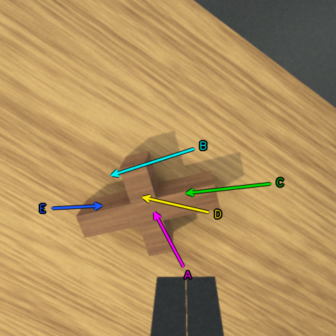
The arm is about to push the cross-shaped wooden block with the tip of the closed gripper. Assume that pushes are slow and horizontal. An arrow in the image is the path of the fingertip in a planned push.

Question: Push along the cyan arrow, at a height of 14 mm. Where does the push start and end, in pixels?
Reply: From (193, 149) to (112, 175)

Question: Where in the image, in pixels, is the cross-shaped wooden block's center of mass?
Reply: (149, 203)

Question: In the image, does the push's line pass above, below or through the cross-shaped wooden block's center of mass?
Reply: Above it

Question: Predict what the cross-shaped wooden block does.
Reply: It slides, and turns counterclockwise by about 40° (seen from above).
